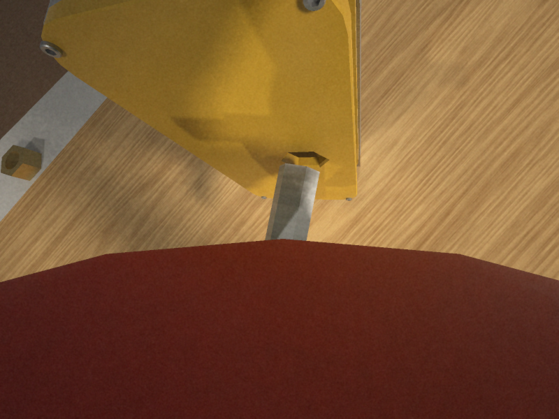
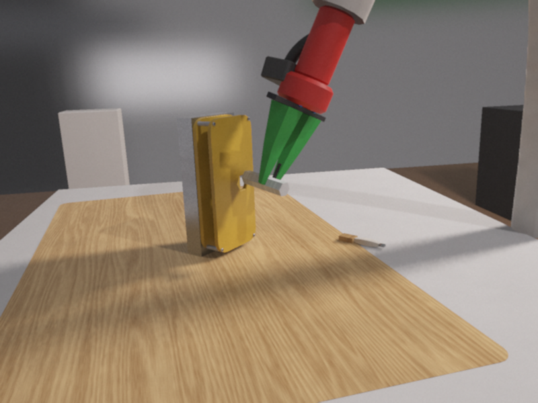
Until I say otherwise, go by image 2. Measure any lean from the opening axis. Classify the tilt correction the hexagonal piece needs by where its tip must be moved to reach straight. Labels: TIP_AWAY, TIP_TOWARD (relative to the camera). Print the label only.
TIP_TOWARD
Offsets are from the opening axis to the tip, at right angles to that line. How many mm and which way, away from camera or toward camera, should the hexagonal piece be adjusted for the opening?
2.3 mm away from the camera.
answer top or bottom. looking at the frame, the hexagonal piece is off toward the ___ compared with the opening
top
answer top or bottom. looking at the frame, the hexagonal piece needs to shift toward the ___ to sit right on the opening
bottom
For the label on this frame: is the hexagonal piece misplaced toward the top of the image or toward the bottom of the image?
Top
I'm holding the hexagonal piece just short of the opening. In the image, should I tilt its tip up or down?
Down
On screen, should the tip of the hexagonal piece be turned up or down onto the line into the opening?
down
